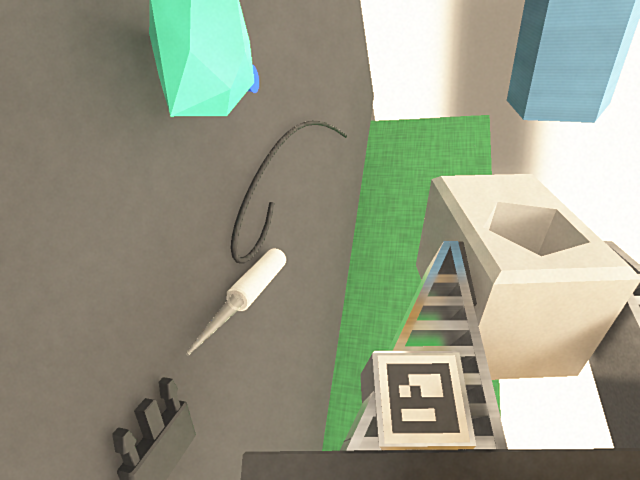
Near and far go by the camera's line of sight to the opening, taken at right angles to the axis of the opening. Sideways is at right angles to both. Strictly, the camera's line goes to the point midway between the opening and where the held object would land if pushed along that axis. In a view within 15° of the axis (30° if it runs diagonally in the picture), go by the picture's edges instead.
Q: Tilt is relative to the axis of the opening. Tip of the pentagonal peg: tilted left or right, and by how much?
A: Right by 4°

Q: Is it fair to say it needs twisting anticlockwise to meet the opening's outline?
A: No

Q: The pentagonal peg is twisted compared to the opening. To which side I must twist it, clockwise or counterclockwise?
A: Clockwise

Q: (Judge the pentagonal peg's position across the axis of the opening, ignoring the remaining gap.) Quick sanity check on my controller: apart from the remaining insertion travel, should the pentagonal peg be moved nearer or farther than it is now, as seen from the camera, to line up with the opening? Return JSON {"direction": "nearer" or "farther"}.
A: {"direction": "nearer"}

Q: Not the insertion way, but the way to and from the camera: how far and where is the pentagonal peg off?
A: 5.8 mm too far from the camera

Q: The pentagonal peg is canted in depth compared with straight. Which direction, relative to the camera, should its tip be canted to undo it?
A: Toward the camera

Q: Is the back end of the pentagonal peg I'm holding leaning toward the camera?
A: Yes.

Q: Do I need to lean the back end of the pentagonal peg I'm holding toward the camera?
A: No.

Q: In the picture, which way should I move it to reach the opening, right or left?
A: right

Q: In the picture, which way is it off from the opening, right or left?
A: left
